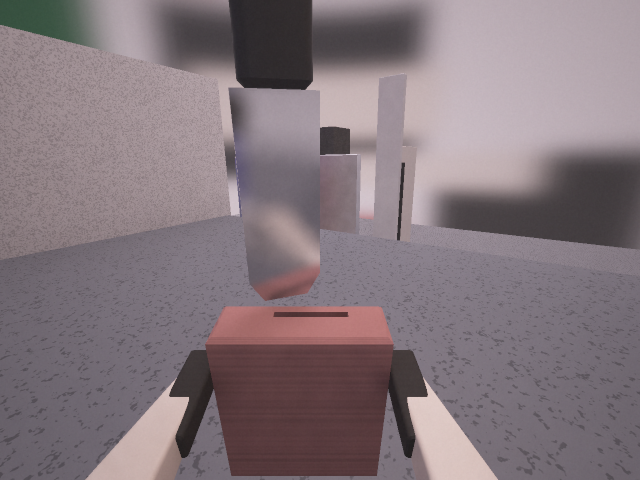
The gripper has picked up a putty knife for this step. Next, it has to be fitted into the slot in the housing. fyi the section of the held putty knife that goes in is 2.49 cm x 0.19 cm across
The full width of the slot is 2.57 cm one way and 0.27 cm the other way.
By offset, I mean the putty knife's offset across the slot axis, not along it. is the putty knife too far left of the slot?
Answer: yes
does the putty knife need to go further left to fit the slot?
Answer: no
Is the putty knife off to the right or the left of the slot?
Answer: It's off to the left.
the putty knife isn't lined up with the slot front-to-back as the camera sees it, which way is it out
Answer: back, away from the camera
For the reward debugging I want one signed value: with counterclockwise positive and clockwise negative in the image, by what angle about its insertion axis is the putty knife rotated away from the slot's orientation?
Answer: 19°
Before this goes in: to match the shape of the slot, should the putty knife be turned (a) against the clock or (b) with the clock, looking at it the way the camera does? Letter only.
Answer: b
